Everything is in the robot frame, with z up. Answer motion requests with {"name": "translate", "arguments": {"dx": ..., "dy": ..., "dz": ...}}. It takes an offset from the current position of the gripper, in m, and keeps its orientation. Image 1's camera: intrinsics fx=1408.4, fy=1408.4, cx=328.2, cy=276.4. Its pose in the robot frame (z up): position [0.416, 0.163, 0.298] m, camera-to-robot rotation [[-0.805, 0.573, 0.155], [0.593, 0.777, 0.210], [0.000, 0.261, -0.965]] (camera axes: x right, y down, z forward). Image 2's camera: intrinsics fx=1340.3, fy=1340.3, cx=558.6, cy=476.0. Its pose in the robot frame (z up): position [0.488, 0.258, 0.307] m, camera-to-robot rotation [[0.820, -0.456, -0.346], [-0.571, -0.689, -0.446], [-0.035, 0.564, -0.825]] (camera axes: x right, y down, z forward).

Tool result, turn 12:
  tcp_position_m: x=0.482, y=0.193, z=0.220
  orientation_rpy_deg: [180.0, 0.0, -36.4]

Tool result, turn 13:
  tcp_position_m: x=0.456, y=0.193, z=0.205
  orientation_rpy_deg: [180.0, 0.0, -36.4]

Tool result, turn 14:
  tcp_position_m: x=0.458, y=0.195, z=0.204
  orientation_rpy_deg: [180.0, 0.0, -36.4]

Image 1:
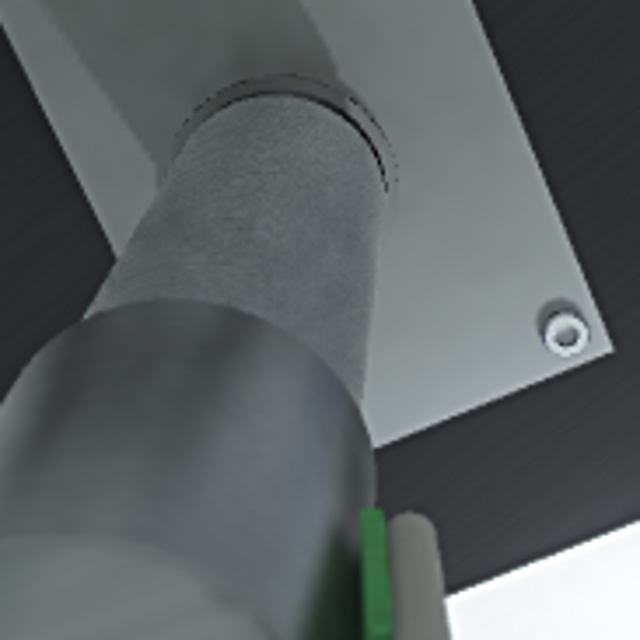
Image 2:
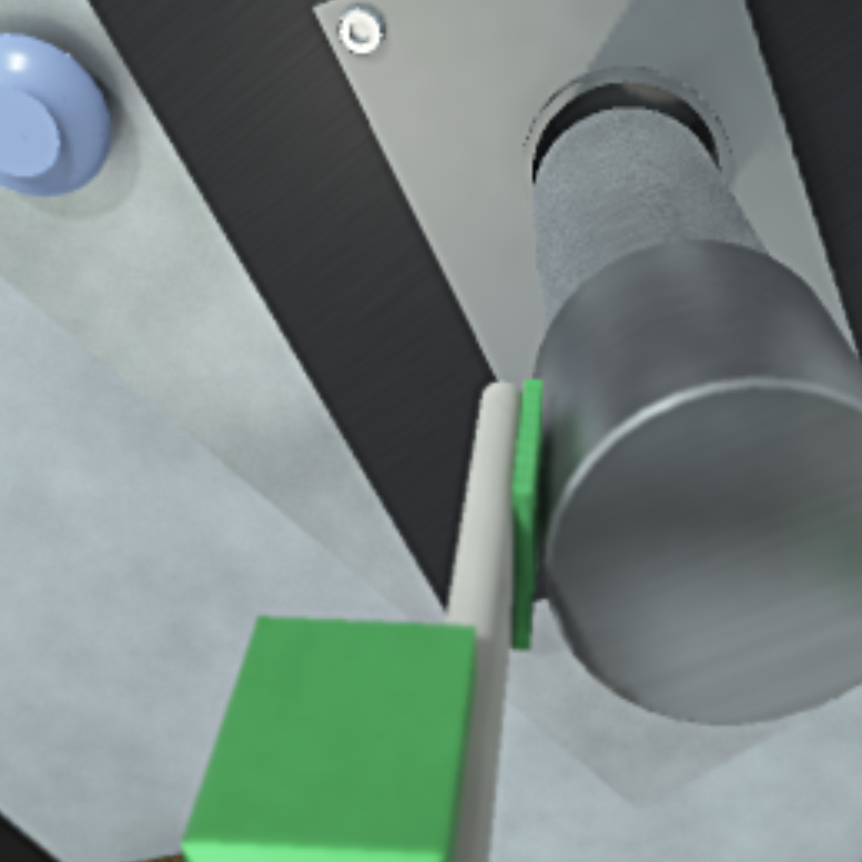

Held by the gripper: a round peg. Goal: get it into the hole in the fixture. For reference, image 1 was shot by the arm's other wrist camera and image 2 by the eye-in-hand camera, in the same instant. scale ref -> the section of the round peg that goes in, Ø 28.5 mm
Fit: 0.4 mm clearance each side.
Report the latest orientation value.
[180.0, 0.0, -36.4]
